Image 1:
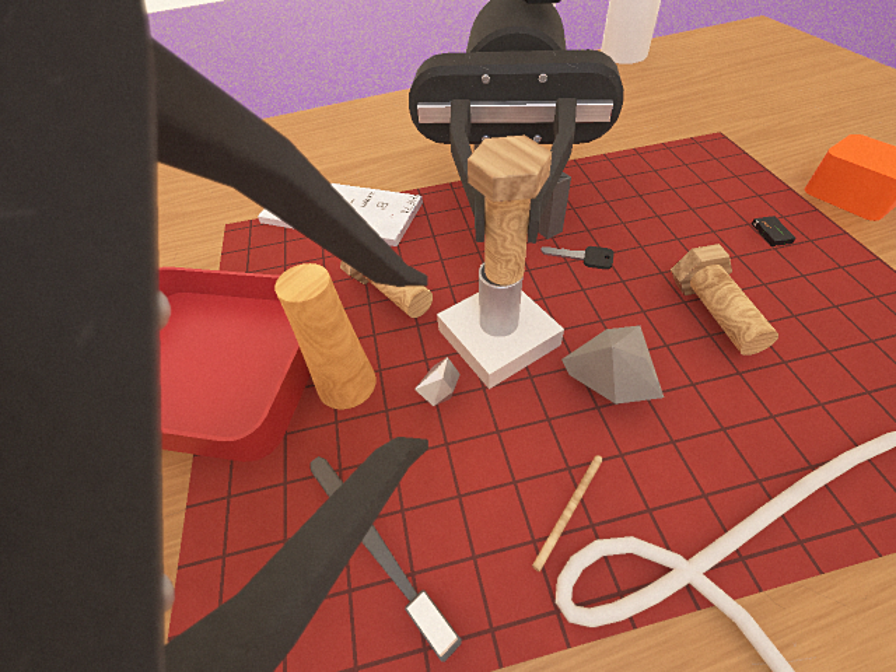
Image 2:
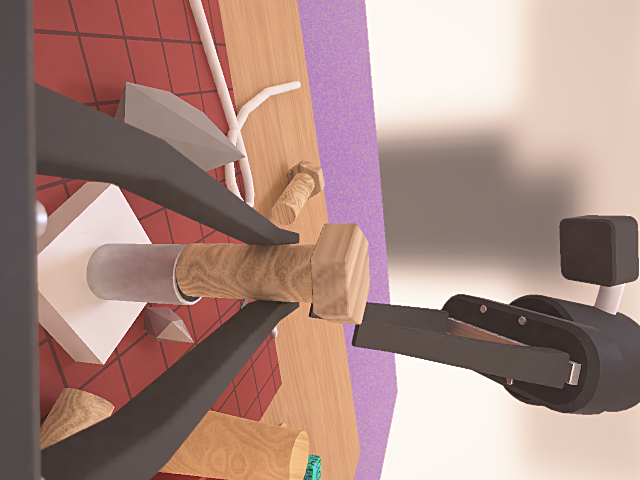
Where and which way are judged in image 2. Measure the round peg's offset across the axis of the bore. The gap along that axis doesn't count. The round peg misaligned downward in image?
No
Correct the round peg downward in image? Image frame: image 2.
Yes
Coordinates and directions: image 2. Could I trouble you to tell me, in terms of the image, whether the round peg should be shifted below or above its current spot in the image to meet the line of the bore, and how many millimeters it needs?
Below, 2.0 mm
